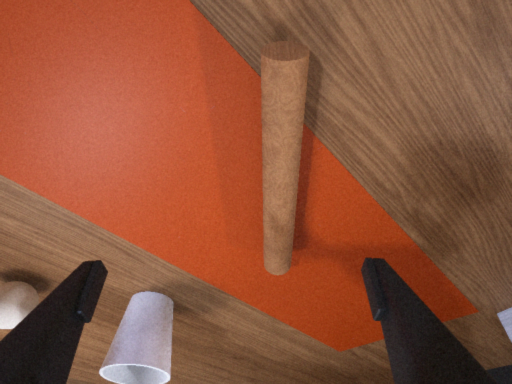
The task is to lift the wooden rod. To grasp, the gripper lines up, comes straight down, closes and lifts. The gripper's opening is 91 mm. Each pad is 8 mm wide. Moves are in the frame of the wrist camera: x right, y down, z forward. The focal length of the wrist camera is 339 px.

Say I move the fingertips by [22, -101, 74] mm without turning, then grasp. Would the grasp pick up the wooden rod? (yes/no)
yes
